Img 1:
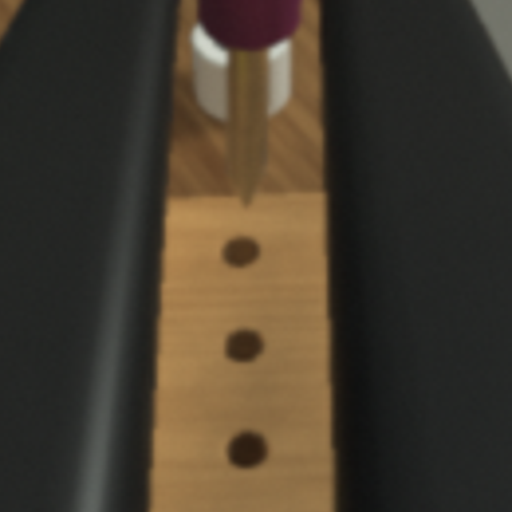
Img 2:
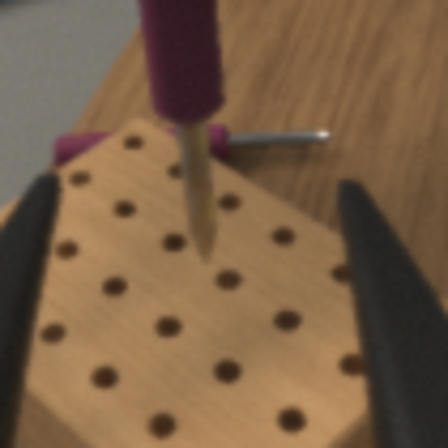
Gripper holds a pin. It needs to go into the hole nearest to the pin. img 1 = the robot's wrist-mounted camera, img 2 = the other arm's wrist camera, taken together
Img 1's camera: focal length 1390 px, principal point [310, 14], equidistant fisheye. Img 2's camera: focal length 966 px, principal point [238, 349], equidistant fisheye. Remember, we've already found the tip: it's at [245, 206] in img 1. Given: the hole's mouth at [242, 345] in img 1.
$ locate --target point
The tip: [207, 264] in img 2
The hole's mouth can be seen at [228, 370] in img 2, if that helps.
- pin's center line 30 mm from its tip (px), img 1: [248, 55]
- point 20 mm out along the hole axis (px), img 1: [237, 263]
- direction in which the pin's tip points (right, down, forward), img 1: [-0.04, 0.72, 0.69]
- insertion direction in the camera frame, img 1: [0.00, 0.77, 0.64]
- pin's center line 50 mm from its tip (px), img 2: [181, 37]
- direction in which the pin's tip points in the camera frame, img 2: [0.06, 0.69, 0.72]
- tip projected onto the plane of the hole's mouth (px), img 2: [223, 366]
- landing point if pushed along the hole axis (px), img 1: [253, 345]
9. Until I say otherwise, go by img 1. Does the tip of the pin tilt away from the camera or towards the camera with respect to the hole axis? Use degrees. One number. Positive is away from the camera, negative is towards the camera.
4
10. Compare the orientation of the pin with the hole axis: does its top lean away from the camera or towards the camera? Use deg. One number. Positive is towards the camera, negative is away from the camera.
4
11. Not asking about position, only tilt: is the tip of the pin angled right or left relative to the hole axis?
left
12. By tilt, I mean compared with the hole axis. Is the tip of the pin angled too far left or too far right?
Too far left
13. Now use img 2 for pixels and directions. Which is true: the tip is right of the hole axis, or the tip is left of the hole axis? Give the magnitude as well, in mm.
left, 1 mm
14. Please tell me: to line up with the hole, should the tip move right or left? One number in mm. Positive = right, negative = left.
1
